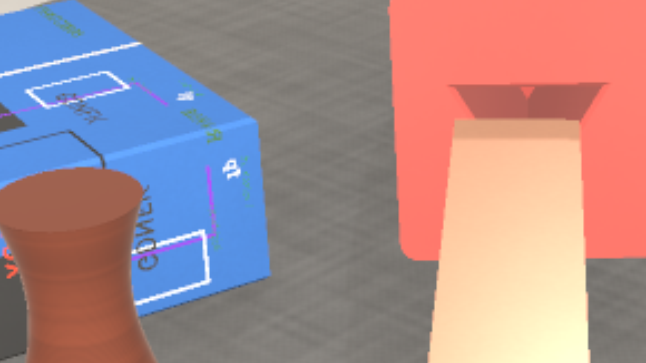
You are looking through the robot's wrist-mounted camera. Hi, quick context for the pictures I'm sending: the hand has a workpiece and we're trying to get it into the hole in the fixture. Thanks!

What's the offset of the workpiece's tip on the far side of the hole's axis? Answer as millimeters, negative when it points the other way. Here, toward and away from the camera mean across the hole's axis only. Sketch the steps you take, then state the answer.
Leading end at (516, 152), hole at (529, 127)
Gap along the axis ≈ 8.6 mm
Pushed straight in, it lands at (516, 121)
Its miss has a component of 6.3 px closer to the camera
Scale that way ≈ 8.07 px/mm
Offset = 6.3 / 8.07 = 0.8 mm
=> -0.8

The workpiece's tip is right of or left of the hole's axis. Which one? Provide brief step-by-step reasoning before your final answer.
Leading end at (516, 152), hole at (529, 127)
Gap along the axis ≈ 8.6 mm
Pushed straight in, it lands at (516, 121)
Its miss has a component of 12.8 px left
Scale that way ≈ 8.74 px/mm
Offset = 12.8 / 8.74 = 1.5 mm
=> left

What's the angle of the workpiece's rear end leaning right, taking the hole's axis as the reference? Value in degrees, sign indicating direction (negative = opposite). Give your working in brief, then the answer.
Leading end at (516, 152)
30 mm back along its center line: (512, 281)
If it were straight, that would be at (518, 278)
The difference has a component of 6.0 px left
At about 10.42 px/mm, that's 6.0 / 10.42 = 0.6 mm
Its rear end leans asin(0.6 / 30) = 1° that way, so its leading end points right
=> -1
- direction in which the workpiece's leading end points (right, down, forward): [0.02, -0.46, 0.89]
